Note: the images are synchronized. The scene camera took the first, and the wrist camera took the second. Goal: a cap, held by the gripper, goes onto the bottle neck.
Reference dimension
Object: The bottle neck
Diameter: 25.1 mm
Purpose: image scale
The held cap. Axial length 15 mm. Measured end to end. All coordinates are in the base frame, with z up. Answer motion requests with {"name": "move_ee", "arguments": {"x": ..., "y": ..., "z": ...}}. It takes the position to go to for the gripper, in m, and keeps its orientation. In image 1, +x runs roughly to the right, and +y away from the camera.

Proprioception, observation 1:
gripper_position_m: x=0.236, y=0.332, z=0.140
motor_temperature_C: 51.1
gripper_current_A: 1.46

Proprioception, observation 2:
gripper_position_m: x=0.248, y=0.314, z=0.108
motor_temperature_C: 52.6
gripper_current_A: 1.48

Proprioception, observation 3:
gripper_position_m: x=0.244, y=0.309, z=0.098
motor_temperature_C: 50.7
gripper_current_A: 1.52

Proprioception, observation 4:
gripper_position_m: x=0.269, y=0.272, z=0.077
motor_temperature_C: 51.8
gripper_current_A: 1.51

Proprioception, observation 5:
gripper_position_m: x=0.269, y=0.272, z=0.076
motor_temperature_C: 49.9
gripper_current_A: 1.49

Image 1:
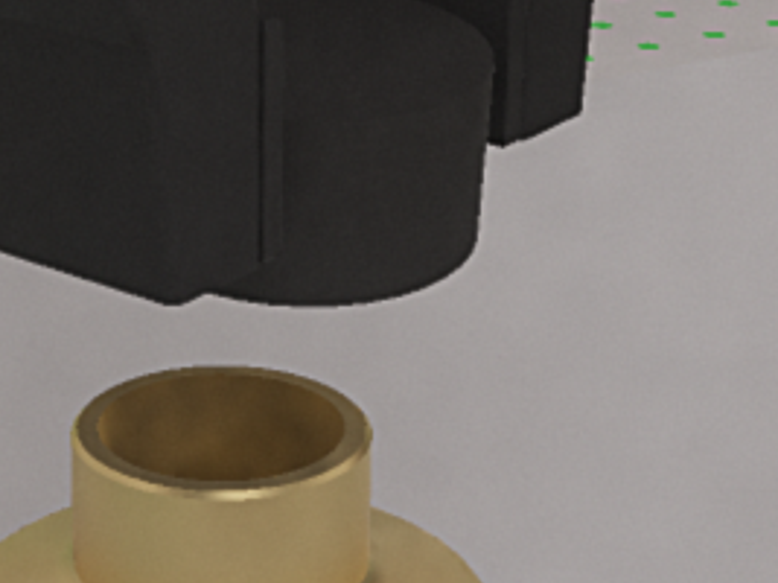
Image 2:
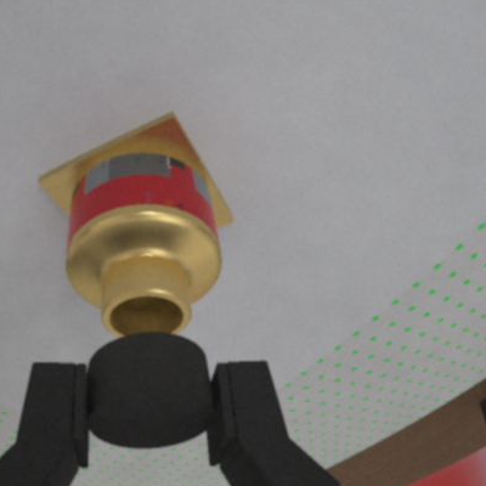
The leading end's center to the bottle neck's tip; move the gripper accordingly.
{"name": "move_ee", "arguments": {"x": 0.263, "y": 0.275, "z": 0.057}}
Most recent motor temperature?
49.9 C
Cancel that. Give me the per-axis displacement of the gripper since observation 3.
x=0.025, y=-0.037, z=-0.022
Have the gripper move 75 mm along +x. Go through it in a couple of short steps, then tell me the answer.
Now at x=0.269, y=0.272, z=0.076
Move by x=0.075, y=0.000, z=0.000
x: 0.269 + 0.075 = 0.344
y: 0.272 + 0.000 = 0.272
z: 0.076 + 0.000 = 0.076
So: {"name": "move_ee", "arguments": {"x": 0.344, "y": 0.272, "z": 0.076}}
